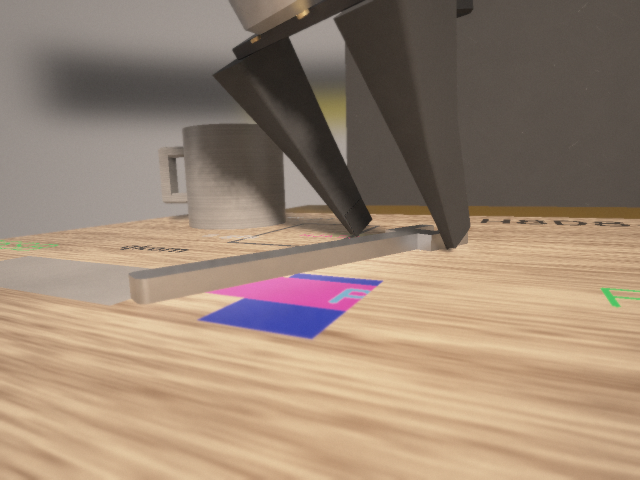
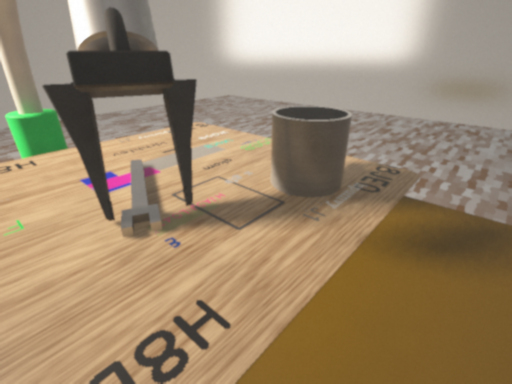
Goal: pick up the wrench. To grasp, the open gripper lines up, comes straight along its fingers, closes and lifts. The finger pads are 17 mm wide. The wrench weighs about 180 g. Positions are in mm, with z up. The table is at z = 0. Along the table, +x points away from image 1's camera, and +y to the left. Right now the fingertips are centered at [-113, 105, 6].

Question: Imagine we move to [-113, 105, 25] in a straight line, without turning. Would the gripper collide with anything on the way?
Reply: No.
